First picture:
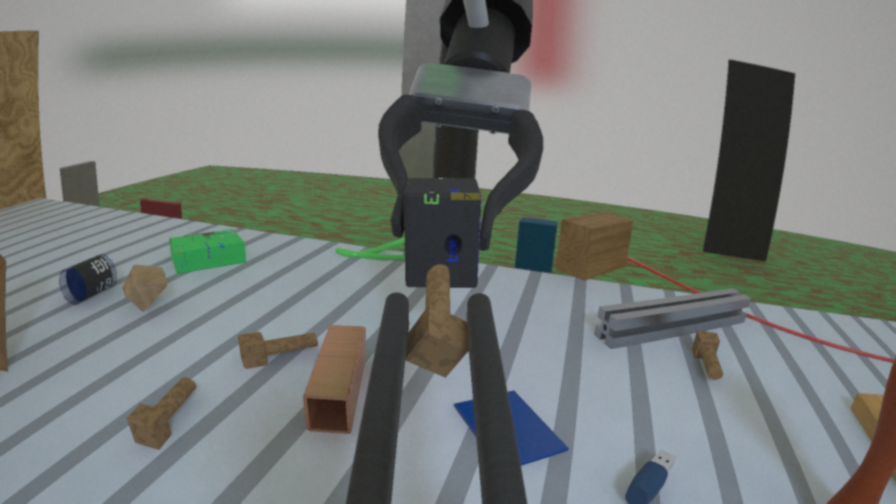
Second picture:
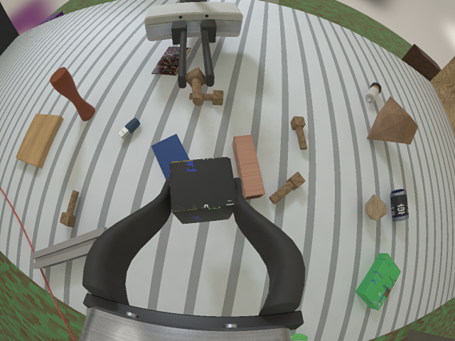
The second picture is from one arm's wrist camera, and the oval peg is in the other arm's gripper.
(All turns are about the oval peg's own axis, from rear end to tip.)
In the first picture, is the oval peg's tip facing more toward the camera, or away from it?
Away
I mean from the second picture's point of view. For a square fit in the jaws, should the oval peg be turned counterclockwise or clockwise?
Clockwise
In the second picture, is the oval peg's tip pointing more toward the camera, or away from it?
Toward
